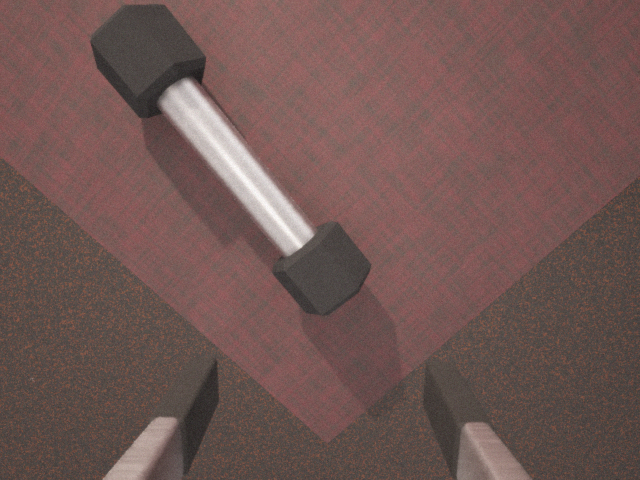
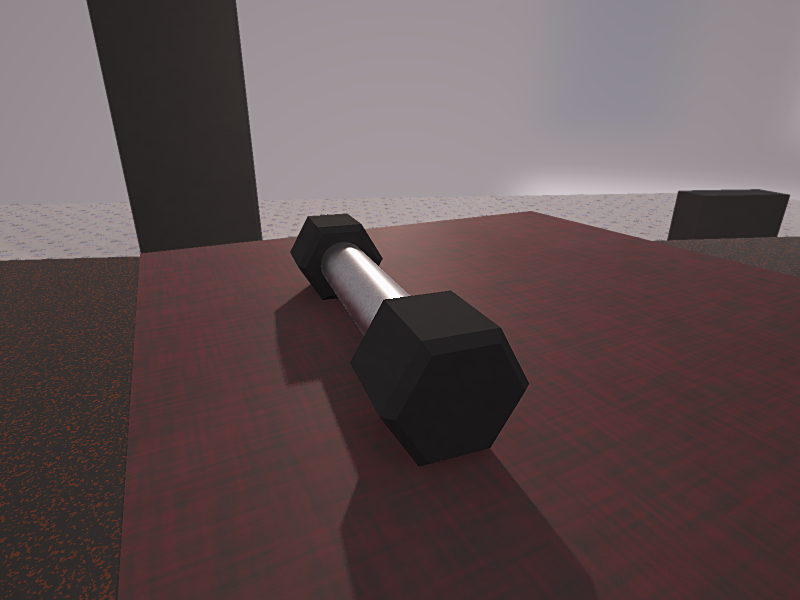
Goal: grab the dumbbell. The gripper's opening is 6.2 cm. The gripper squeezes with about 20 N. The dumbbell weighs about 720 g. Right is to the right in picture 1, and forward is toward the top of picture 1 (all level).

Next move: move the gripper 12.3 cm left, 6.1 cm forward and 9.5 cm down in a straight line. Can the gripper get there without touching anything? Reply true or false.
true
